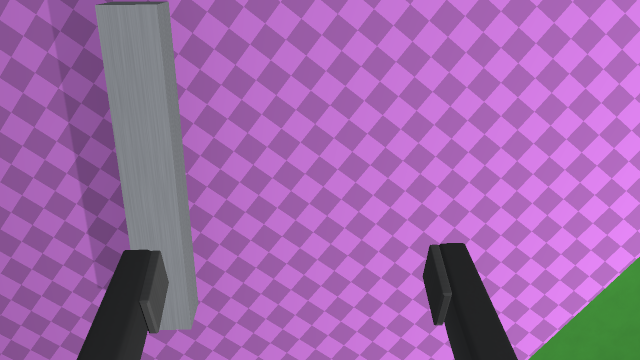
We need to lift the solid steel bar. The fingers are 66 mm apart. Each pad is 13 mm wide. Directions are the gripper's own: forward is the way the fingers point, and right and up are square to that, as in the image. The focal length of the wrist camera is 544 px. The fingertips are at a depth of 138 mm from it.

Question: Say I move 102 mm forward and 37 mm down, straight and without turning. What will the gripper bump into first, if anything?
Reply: Nothing
